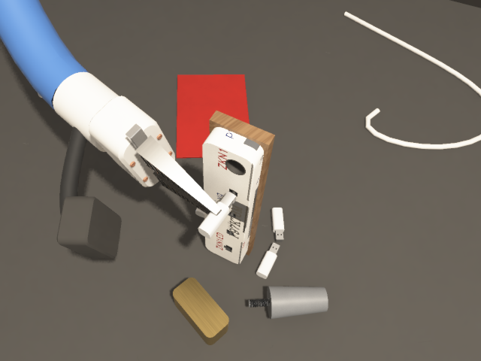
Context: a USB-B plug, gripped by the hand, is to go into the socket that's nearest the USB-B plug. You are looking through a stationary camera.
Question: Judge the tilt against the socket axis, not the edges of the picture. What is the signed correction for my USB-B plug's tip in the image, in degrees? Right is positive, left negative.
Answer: -5°
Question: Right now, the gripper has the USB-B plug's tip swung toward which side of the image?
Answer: Right
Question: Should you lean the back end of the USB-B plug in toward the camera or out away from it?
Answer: toward
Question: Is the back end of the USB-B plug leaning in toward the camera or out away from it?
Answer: away
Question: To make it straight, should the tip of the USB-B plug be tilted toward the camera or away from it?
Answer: The tip should be tilted 5° away from the camera.
